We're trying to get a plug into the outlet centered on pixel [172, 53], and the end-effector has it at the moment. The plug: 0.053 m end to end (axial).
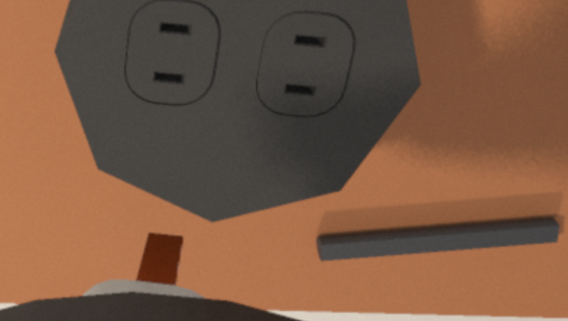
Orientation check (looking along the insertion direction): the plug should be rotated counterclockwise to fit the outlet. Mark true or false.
False
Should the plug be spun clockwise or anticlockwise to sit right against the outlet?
clockwise
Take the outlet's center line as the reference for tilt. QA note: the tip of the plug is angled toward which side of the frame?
Right
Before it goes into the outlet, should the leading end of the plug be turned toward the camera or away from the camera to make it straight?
toward
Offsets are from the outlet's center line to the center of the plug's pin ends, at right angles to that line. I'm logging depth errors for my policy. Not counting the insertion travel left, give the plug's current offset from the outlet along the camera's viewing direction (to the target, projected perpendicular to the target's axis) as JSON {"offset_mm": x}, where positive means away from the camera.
{"offset_mm": 24}
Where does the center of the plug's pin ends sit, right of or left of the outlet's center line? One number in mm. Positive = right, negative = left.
-7
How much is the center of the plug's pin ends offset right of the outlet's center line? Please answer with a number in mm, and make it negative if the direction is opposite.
-7
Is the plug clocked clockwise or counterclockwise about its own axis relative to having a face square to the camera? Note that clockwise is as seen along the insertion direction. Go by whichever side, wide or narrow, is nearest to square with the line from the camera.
Counterclockwise
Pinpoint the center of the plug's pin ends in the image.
(165, 267)
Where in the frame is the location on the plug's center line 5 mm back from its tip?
(162, 284)
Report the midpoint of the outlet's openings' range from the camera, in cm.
15.3 cm
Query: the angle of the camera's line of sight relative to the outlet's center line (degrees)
22.3°
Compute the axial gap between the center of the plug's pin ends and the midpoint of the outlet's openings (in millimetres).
45 mm
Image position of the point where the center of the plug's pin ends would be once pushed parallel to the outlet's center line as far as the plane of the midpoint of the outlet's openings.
(155, 143)
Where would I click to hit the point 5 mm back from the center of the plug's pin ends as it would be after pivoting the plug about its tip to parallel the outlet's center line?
(166, 286)
